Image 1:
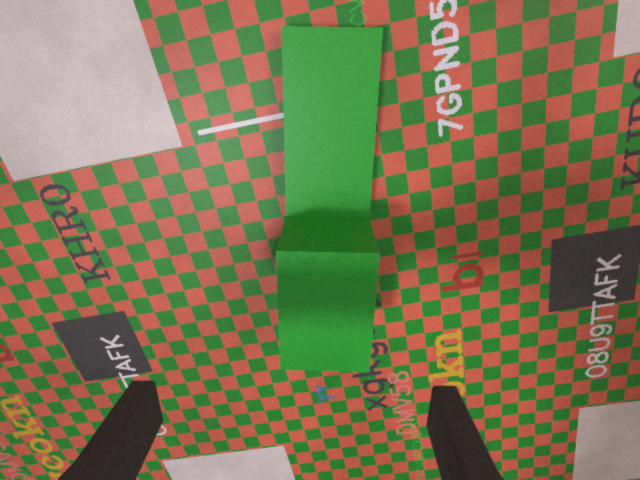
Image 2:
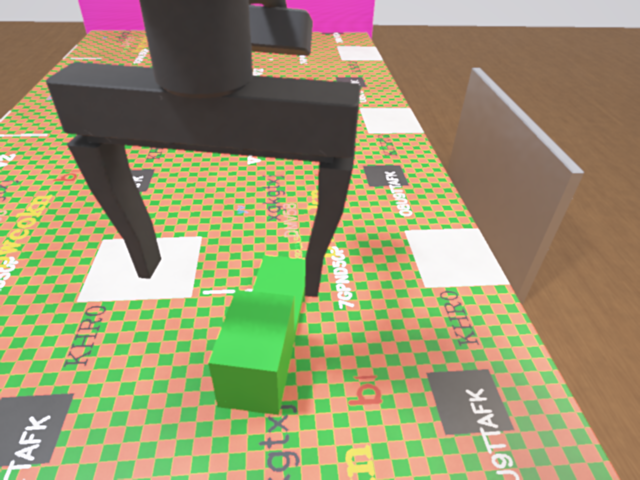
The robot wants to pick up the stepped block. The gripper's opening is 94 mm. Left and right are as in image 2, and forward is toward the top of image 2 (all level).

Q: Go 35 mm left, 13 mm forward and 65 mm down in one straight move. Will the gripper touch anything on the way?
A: Yes.
